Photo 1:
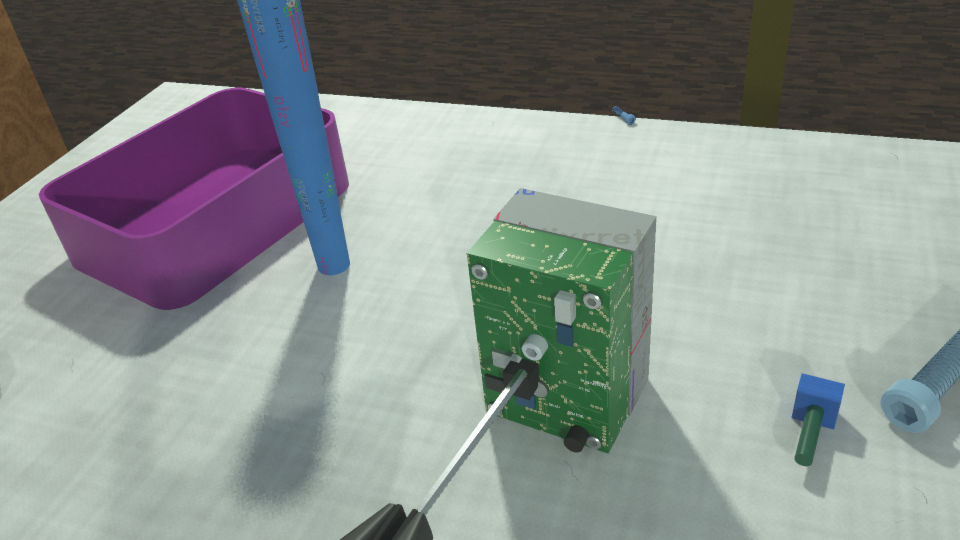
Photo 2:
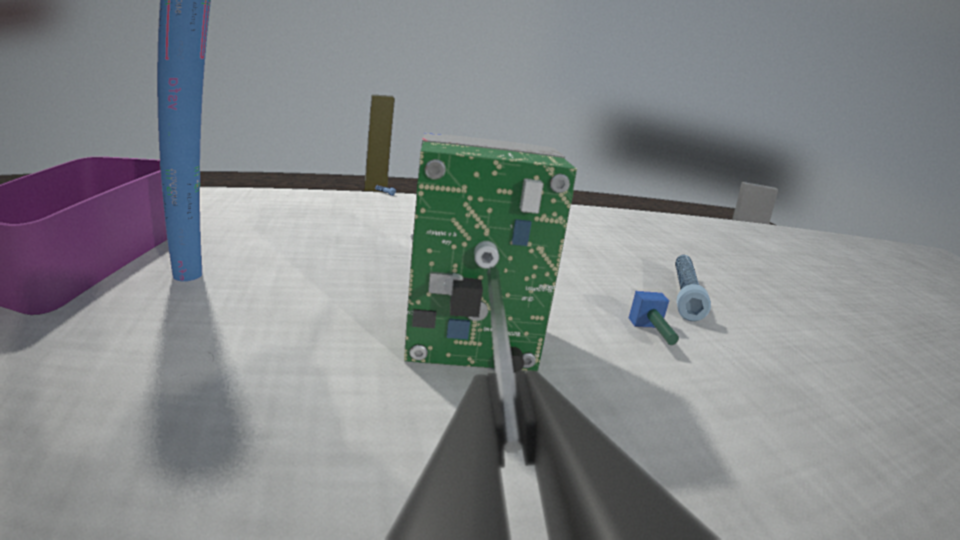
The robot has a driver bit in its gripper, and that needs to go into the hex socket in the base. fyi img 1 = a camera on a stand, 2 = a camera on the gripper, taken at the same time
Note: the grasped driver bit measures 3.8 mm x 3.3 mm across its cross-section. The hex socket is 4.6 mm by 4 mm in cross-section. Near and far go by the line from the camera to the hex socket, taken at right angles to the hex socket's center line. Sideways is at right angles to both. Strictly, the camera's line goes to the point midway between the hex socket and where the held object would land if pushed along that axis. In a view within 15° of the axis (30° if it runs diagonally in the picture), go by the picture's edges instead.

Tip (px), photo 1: (523, 372)
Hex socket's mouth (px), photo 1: (531, 352)
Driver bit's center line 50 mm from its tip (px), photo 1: (445, 478)
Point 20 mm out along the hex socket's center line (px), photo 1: (505, 390)
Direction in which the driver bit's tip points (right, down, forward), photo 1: [0.50, -0.56, 0.65]
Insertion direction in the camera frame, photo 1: [0.47, -0.57, 0.67]
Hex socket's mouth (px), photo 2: (487, 257)
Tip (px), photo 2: (492, 270)
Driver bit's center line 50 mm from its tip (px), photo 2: (502, 353)
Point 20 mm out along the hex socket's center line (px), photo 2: (491, 281)
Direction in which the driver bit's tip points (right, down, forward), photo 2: [-0.02, -0.38, 0.92]
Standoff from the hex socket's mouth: 9.2 mm
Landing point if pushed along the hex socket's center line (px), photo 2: (490, 260)
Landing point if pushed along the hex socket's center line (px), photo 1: (534, 355)
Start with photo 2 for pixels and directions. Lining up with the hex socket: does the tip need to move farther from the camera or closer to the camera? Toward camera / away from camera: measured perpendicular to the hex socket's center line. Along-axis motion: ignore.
Closer
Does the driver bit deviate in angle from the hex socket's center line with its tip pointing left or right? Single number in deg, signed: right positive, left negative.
2
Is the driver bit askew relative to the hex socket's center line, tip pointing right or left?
Right
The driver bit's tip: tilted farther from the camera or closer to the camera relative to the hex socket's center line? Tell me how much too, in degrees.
Farther, 1°
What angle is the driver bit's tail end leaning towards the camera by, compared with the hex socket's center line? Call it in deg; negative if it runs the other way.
1
